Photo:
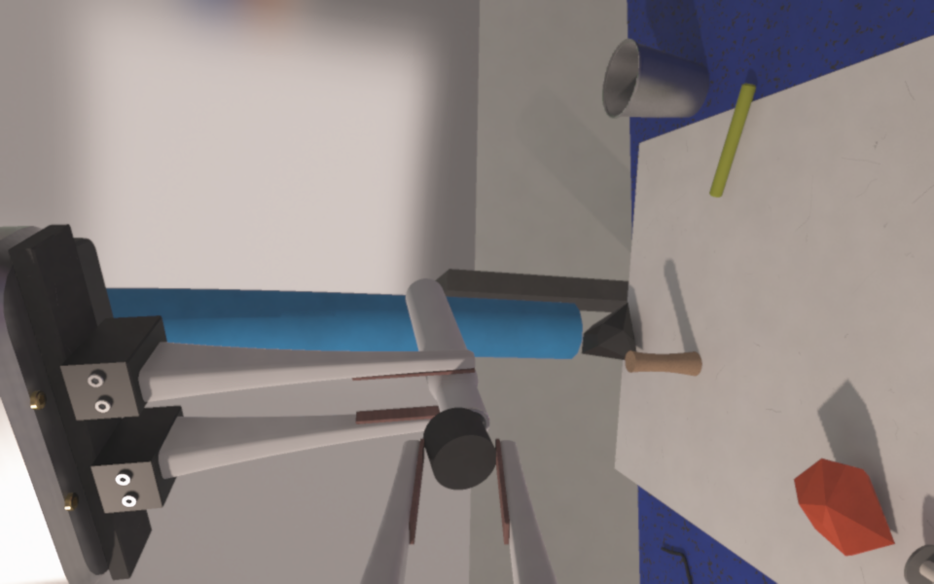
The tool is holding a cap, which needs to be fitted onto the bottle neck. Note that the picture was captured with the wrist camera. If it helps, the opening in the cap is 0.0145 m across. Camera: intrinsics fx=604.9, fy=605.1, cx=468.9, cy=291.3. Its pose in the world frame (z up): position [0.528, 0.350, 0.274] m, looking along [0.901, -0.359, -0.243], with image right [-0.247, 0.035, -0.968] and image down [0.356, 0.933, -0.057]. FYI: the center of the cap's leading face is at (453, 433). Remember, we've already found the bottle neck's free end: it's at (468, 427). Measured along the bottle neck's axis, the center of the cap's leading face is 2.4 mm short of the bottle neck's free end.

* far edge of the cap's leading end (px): (460, 456)
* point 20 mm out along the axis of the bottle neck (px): (483, 472)
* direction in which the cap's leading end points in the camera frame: [-0.26, -0.38, 0.89]
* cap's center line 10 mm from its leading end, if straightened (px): (459, 455)
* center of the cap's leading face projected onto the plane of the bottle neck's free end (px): (451, 428)
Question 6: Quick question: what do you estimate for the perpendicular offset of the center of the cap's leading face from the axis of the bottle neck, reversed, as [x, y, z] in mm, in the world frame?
[-0.3, -0.3, -4.8]
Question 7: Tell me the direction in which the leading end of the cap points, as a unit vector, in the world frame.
[0.73, -0.68, 0.06]
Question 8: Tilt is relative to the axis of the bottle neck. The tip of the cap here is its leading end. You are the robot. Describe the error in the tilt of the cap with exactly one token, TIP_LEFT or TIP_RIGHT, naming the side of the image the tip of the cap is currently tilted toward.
TIP_LEFT
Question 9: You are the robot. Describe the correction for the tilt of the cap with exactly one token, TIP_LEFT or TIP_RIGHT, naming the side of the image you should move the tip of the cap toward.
TIP_RIGHT
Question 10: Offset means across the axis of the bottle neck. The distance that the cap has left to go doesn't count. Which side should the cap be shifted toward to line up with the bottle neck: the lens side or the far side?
the far side
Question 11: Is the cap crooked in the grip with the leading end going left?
yes
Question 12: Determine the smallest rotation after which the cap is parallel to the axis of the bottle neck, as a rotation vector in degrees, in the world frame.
[3, 3, -1]
